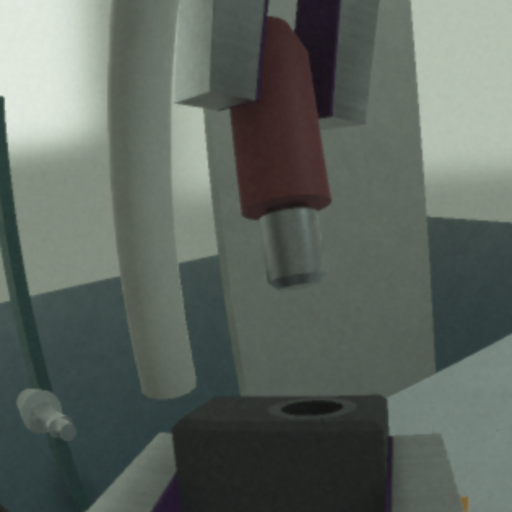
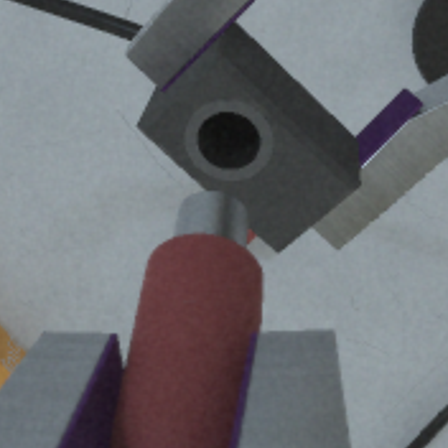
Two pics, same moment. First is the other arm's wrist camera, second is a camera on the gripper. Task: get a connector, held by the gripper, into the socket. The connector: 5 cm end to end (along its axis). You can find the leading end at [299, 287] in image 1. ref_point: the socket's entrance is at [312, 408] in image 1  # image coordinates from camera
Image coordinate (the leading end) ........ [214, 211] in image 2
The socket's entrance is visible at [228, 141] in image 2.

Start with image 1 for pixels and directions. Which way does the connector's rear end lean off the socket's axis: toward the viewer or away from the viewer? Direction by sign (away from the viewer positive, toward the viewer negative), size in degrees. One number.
+8
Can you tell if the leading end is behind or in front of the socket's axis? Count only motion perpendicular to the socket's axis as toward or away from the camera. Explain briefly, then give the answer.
Image 1: leading end at [299, 287], socket at [312, 408]
Image 2: leading end at [214, 211], socket at [228, 141]
Let g be the gap along the axis, d the offset away from image 1's camera, and s the offset to the right in image 1
s ≈ -1.0 mm
In image 1 it looks 20.5 mm out along the axis: 0.97 g + 0.24 d = 20.5
In image 2 it looks 10.6 mm out along the axis: 0.44 g + 0.85 d - 0.31 s = 10.6
Solving: g = 20.8 mm, d = 1.3 mm
Answer: behind
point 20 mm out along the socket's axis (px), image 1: [305, 291]
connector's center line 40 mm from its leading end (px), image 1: [268, 76]
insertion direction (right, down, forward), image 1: [0.05, 1.00, -0.05]
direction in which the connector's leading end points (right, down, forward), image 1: [0.18, 0.97, -0.17]
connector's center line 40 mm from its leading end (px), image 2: [184, 433]
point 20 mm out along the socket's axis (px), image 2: [214, 198]
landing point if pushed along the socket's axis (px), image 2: [229, 150]
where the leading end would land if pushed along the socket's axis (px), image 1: [306, 406]
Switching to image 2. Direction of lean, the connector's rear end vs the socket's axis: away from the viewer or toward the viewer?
away
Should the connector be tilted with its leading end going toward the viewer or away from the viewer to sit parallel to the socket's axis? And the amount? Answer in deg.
away, 10 deg
